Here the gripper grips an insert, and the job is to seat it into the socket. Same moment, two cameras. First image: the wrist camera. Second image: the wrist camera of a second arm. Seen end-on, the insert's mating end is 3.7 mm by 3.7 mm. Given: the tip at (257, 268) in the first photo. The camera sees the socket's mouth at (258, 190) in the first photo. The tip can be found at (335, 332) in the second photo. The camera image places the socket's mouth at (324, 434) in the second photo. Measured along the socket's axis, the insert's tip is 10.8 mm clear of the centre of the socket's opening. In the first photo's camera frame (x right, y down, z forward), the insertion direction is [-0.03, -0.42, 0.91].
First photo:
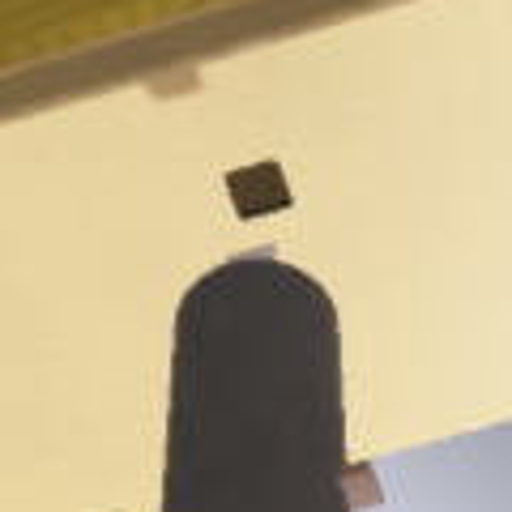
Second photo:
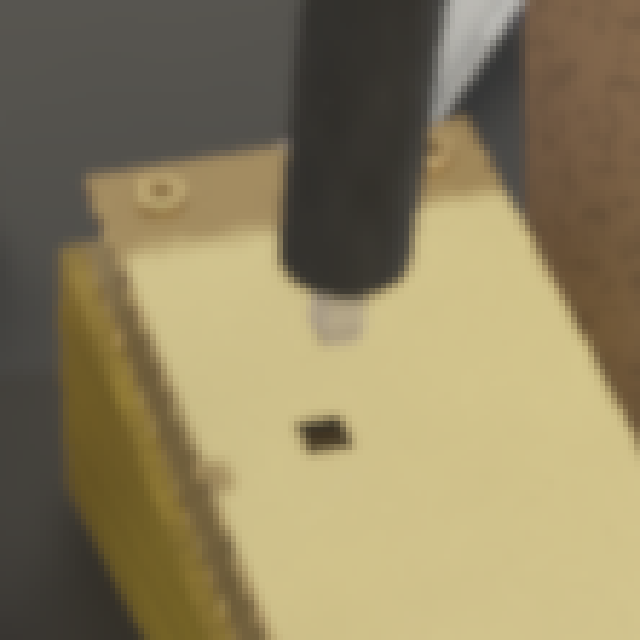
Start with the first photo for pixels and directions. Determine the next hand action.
It's lined up and straight, so push it straight in.
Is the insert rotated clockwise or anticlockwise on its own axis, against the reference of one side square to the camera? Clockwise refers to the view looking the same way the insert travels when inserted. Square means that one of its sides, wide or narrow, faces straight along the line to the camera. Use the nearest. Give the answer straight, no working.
anticlockwise
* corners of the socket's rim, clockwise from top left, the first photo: (220, 173), (277, 156), (296, 206), (240, 222)
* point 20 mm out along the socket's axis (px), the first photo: (256, 343)
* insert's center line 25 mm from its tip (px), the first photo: (255, 498)
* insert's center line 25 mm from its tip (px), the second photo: (366, 65)
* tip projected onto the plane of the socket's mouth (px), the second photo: (323, 434)
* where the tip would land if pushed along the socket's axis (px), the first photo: (258, 189)
